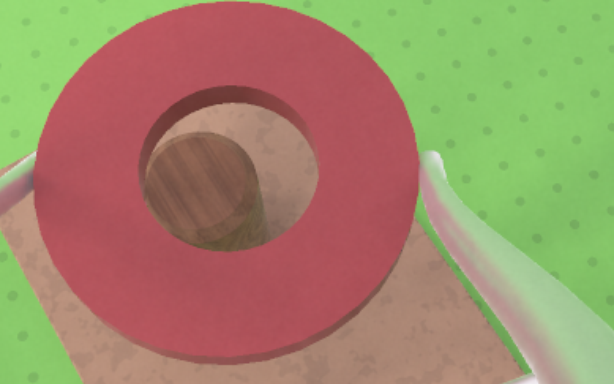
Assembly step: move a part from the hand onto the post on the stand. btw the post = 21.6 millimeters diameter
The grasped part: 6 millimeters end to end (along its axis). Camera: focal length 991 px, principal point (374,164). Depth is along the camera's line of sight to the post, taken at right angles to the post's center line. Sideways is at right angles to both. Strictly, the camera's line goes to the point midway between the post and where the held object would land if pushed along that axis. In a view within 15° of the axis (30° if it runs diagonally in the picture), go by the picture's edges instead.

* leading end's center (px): (232,181)
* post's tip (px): (196,182)
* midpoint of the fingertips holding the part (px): (237,160)
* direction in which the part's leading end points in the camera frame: [-0.06, 0.38, 0.92]
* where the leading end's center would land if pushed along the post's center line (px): (241,211)

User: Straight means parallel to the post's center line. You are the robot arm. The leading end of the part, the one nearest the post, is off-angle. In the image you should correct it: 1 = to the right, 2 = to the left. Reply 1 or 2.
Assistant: 1

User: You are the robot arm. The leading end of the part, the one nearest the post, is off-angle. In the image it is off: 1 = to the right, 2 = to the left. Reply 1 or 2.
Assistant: 2

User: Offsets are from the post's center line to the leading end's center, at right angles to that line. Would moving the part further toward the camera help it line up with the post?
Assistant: No

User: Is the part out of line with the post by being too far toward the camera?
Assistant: Yes

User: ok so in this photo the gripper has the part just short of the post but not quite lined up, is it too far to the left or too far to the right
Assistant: too far to the right

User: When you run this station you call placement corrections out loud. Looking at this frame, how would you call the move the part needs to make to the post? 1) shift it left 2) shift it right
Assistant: 1
